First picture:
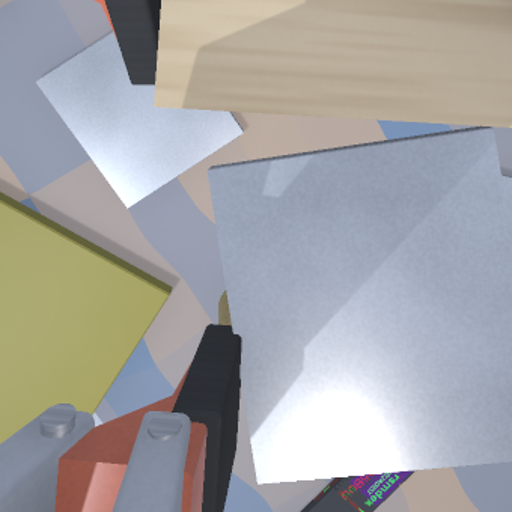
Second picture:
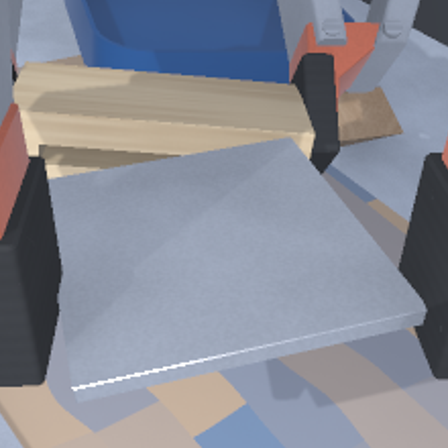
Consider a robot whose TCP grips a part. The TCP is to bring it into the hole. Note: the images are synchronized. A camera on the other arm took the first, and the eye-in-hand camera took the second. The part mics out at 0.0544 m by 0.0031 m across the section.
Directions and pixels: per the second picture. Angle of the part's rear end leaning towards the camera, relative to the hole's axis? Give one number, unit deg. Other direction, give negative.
0
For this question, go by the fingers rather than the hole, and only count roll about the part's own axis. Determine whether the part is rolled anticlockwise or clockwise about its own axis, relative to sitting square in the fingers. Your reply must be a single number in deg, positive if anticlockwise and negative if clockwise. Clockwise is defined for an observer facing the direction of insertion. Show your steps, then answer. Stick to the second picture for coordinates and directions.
Across its leading end, its midline runs from [40, 186] to [289, 143]
Square in the fingers, that would run from [38, 179] to [289, 150]
So it's rolled about 3° anticlockwise
Answer: 3
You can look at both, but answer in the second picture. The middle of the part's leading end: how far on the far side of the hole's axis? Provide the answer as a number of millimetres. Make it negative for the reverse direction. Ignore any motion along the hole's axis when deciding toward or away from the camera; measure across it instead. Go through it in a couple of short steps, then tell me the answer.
The second picture: leading end at [168, 164], hole at [166, 163]
The first picture: leading end at [346, 147], hole at [344, 112]
Let g be the gap along the axis, d the offset away from the second picture's camera, and s the offset to the right in the second picture
s ≈ 0.5 mm
In the second picture it looks 0.1 mm out along the axis: 0.45 g + 0.89 d = 0.1
In the first picture it looks 6.6 mm out along the axis: 0.99 g - 0.1 d - 0.01 s = 6.6
Solving: g = 6.4 mm, d = -3.1 mm
Answer: -3.1
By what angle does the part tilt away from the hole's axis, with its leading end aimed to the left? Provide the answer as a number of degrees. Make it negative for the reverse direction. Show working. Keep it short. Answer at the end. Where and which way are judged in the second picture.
Leading end at [168, 164]
50 mm back along its center line: [237, 309]
If it were straight, that would be at [165, 313]
The difference has a component of 72.3 px to the right
At about 6.35 px/mm, that's 72.3 / 6.35 = 11.4 mm
Its rear end leans asin(11.4 / 50) = 13° that way, so its leading end points to the left
Answer: 13
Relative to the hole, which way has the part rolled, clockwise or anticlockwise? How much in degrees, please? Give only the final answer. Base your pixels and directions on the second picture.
anticlockwise, 9°
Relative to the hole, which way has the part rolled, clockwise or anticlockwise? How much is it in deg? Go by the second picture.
anticlockwise, 9°
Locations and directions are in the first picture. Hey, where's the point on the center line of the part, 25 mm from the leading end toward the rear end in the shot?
[368, 277]
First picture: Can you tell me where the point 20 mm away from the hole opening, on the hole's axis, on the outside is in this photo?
[337, 214]
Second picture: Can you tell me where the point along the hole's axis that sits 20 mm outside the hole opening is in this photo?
[165, 210]
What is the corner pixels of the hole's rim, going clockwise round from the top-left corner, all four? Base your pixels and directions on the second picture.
[38, 144], [292, 163], [288, 182], [39, 164]
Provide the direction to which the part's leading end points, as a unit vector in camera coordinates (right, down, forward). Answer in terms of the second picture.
[-0.26, -0.64, 0.73]
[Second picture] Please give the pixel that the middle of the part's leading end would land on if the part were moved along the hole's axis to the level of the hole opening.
[169, 151]
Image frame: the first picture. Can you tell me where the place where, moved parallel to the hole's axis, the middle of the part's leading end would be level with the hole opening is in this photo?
[348, 114]
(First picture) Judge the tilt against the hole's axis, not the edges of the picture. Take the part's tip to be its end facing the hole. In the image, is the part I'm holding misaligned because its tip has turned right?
No
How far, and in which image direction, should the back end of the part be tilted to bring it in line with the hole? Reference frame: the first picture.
13° to the left
